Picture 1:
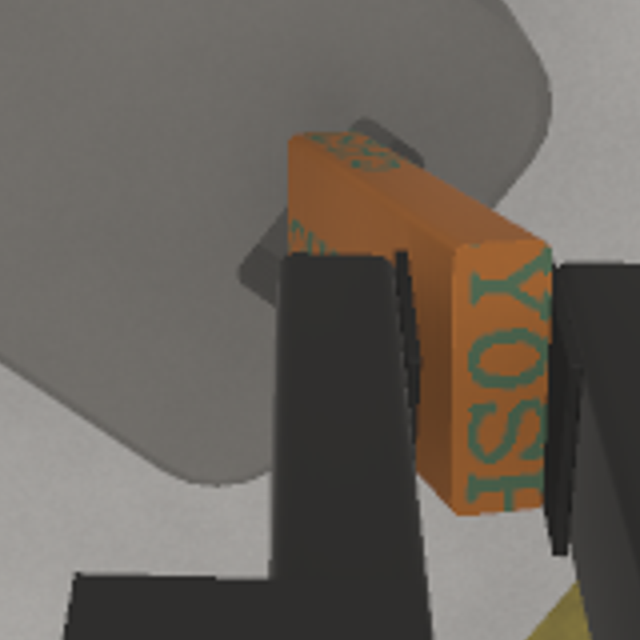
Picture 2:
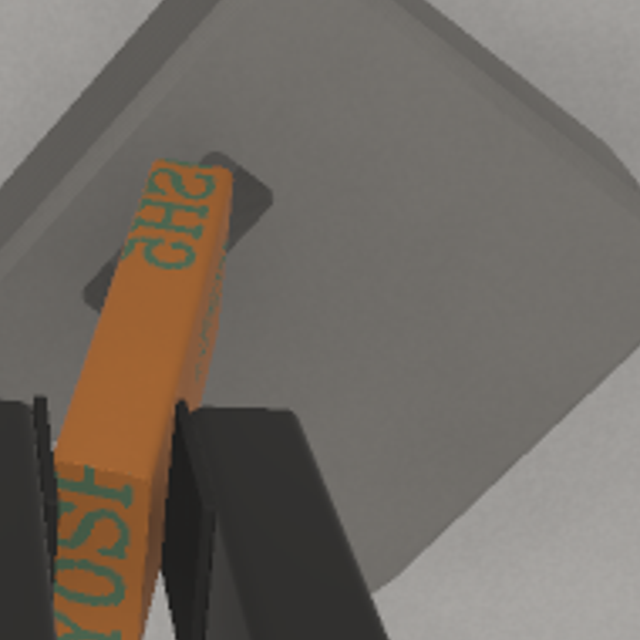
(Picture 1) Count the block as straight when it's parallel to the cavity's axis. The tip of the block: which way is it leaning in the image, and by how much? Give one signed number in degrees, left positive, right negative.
14°
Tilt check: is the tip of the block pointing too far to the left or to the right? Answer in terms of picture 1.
left
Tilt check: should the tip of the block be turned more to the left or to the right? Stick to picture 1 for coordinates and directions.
right
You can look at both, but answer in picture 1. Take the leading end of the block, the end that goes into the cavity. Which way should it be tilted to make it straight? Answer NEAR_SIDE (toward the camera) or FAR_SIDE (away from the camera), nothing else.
NEAR_SIDE
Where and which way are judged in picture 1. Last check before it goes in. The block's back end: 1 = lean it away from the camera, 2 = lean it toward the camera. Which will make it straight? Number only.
1
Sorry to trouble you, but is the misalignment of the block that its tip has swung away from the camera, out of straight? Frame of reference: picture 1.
Yes
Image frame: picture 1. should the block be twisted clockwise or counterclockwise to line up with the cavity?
clockwise
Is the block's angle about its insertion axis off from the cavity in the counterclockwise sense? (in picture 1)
Yes.
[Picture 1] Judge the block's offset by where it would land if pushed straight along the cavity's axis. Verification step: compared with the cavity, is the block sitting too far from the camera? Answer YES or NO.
YES
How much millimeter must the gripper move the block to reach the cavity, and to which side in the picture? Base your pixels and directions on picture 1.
0.8 mm to the right
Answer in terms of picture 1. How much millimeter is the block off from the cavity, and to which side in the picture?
0.8 mm to the left
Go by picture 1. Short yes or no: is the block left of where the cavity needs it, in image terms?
Yes
